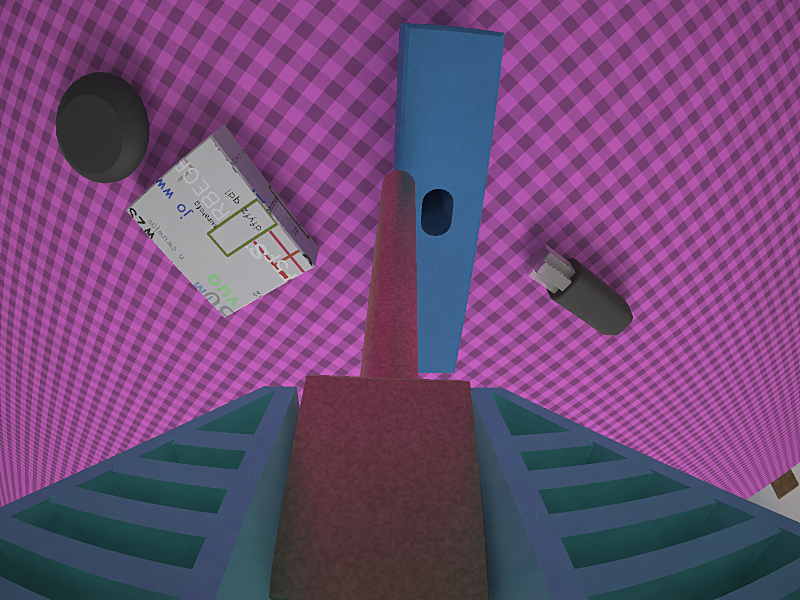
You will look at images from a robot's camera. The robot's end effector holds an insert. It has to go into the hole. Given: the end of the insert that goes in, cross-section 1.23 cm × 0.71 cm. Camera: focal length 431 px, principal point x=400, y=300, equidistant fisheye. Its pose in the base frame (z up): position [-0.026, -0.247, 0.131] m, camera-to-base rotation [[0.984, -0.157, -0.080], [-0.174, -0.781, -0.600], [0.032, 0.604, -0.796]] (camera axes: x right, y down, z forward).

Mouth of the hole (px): x=437, y=213
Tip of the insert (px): x=398, y=195
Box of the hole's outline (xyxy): [420, 189, 453, 235]
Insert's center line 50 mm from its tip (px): x=389, y=379
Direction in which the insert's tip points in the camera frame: [0.02, -0.66, 0.75]
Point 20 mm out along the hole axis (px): x=447, y=255

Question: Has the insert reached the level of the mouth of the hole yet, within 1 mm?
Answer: No
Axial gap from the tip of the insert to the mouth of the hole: 6.7 mm
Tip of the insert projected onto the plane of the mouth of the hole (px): x=397, y=184

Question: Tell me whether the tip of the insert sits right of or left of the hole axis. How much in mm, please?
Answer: Left, 8.1 mm

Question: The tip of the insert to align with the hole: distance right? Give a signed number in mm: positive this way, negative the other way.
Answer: 8.1

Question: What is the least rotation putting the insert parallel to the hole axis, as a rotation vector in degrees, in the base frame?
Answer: [-4, 4, 0]

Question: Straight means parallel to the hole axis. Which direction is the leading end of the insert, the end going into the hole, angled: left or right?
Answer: right

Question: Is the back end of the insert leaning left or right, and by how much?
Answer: Left, 4°

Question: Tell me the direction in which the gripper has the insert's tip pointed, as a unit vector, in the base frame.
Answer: [0.06, 0.06, -1.00]

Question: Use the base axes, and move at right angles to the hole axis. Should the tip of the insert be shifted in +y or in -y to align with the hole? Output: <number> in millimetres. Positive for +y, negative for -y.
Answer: -9.1

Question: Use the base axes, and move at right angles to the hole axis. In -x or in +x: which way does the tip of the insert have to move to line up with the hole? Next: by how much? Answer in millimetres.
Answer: +x, 8.1 mm

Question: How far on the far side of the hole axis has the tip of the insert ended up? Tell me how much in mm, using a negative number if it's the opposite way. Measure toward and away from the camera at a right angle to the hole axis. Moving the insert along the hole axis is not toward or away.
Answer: -9.1

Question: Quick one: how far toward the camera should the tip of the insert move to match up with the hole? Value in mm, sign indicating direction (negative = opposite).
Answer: -9.1

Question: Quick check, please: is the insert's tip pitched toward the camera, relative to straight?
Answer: Yes

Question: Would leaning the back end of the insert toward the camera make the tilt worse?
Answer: No
